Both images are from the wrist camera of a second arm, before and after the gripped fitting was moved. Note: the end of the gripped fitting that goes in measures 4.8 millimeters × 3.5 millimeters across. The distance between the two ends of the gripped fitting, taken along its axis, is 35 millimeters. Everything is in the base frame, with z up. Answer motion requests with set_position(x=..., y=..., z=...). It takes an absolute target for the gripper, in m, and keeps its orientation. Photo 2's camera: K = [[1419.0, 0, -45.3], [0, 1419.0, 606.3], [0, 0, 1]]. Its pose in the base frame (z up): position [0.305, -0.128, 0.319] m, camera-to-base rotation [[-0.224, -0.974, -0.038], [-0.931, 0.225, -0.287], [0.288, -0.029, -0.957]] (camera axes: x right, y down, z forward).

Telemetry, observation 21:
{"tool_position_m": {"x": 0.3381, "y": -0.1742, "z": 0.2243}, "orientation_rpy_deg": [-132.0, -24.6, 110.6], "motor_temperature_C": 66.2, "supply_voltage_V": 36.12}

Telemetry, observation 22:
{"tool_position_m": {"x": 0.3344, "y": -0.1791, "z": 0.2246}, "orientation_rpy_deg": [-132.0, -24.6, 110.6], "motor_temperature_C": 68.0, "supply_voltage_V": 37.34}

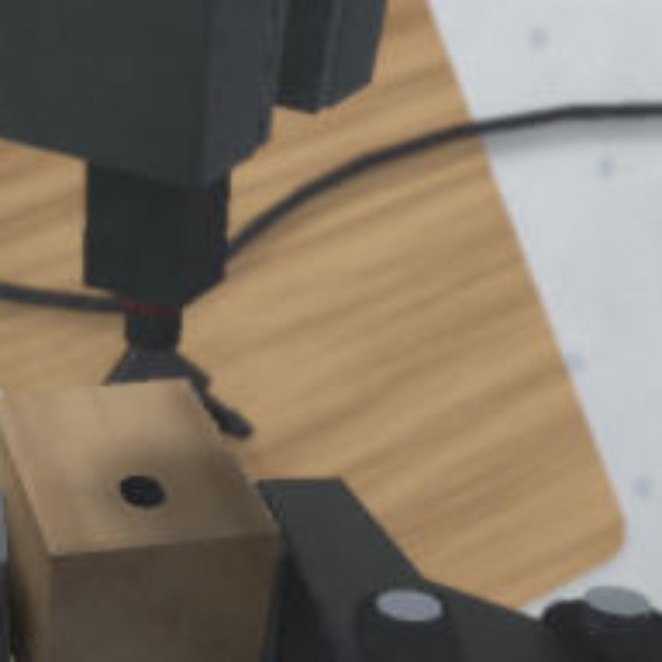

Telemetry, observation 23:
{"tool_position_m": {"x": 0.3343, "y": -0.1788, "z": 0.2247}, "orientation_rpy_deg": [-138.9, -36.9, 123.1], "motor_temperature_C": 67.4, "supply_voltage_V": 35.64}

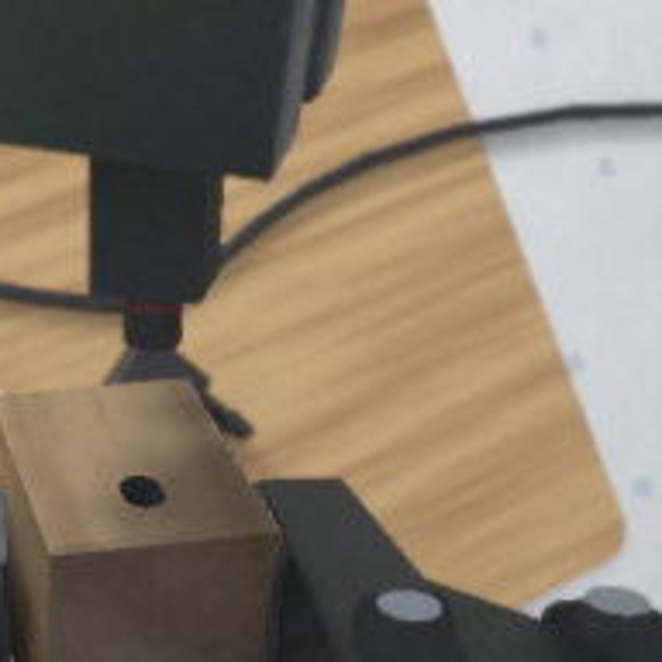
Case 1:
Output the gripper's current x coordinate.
0.3343 m
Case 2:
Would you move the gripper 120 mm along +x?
set_position(x=0.4543, y=-0.1788, z=0.2247)
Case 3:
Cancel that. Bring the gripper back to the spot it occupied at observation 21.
set_position(x=0.3381, y=-0.1742, z=0.2243)
